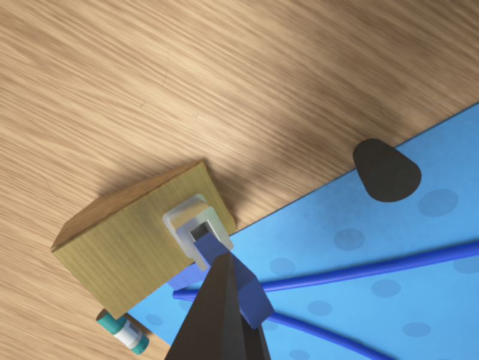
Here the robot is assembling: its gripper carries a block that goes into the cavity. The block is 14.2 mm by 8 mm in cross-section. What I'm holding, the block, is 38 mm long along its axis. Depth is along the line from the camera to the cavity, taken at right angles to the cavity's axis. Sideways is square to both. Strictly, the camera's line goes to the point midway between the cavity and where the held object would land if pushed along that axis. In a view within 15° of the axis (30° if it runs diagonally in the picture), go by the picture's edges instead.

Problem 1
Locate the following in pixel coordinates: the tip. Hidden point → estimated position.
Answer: [209, 250]

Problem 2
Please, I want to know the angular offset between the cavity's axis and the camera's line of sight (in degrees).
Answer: 30°

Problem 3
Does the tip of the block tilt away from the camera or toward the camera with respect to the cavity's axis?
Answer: away

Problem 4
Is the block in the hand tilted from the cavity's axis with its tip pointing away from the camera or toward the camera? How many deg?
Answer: away, 2°

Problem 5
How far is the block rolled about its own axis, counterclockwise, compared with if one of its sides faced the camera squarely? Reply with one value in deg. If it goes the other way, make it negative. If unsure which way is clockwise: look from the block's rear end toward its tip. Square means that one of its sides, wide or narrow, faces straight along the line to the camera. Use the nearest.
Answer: -8

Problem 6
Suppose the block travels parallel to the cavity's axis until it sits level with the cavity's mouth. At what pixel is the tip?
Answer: [202, 242]

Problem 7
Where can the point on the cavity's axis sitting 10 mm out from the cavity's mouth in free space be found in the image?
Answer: [215, 248]

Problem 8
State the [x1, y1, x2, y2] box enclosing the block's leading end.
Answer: [192, 231, 224, 268]

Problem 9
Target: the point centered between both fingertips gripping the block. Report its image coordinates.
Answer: [235, 274]

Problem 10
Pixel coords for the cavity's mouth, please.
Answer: [206, 239]

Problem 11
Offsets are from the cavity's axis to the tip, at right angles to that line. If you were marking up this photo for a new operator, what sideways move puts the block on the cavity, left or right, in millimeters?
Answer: Right, 2.2 mm

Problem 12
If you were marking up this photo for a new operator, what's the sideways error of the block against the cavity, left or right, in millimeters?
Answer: Left, 2.2 mm

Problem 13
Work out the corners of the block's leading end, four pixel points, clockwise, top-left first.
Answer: [192, 242], [209, 231], [224, 257], [208, 268]

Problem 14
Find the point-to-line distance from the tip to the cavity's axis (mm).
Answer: 2.3 mm
